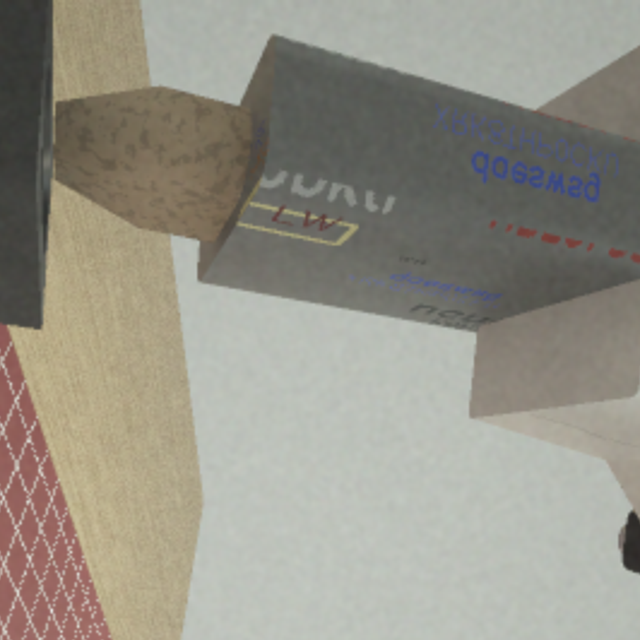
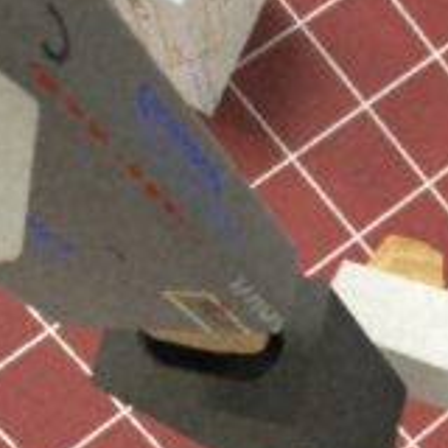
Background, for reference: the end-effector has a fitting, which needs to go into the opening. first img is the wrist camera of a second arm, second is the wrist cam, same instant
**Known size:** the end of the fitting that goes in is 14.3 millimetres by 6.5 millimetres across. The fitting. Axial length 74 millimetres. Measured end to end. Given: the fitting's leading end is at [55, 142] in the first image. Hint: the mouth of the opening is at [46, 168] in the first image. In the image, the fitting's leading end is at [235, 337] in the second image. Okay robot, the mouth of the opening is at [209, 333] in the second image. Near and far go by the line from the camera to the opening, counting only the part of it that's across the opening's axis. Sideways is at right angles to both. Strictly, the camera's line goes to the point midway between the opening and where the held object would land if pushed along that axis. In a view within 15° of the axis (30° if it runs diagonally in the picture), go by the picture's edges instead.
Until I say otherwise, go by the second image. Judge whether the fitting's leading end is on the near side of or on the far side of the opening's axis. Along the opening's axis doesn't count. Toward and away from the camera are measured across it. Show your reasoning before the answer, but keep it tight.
The second image: tip at [235, 337], opening at [209, 333]
The first image: tip at [55, 142], opening at [46, 168]
Let g be the gap along the axis, d the offset away from the second image's camera, and s the offset downward in the second image
s ≈ -1.5 mm
In the second image it looks -2.1 mm out along the axis: 0.57 g + 0.82 d + 0.01 s = -2.1
In the first image it looks 0.5 mm out along the axis: 1.0 g + 0.02 d + 0.03 s = 0.5
Solving: g = 0.6 mm, d = -3.0 mm
Answer: near side

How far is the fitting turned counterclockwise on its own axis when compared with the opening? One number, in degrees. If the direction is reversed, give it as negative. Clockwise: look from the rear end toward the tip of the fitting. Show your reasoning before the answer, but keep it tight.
Across its tip, its midline runs from [233, 351] to [236, 322]
Matched to the opening, that would run from [231, 351] to [238, 322]
So it's rolled about 8° counterclockwise
Answer: 8

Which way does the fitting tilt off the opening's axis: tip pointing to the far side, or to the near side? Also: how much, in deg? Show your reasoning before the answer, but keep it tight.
If it were straight, the fitting would be seen about 33° from end-on
It's seen about 33° from end-on
Its rear end leans 33 - 33 = 0°
Answer: 0°
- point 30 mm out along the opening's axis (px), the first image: [393, 242]
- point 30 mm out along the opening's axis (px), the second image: [15, 171]
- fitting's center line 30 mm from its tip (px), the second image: [49, 174]
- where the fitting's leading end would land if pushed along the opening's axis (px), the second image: [237, 339]
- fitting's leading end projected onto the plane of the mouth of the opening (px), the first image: [46, 140]
